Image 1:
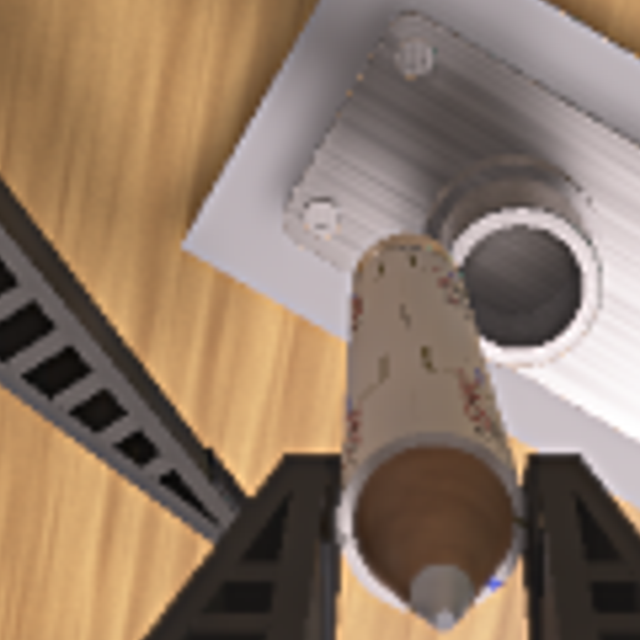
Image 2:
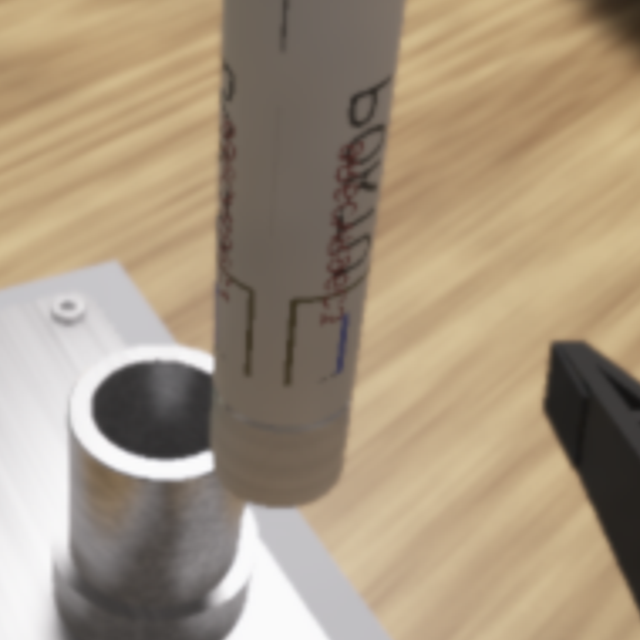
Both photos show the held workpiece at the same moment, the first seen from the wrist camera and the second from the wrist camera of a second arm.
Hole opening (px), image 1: (520, 288)
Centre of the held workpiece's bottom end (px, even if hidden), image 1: (406, 287)
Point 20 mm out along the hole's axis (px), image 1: (527, 322)
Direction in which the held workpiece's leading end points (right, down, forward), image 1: [-0.04, -0.23, 0.97]
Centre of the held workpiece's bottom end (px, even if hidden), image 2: (276, 462)
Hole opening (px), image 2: (163, 407)
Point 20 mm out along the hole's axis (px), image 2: (172, 272)
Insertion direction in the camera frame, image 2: [-0.07, 0.75, 0.66]
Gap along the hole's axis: 0.6 mm
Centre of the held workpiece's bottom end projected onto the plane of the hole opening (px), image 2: (276, 466)
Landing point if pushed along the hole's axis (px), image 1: (406, 286)

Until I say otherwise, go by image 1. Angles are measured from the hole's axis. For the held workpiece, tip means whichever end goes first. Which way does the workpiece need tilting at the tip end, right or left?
Right

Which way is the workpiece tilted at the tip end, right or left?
Left

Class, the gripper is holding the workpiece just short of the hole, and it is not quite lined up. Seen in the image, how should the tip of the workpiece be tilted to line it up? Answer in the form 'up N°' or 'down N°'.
up 3°

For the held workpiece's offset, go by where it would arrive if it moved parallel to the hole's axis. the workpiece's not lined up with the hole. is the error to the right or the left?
to the left

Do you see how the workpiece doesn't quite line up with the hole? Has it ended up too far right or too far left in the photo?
It's ended up too far left.

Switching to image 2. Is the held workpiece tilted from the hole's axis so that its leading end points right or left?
Right

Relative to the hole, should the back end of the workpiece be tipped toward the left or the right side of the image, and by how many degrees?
Toward the right side, 3 degrees
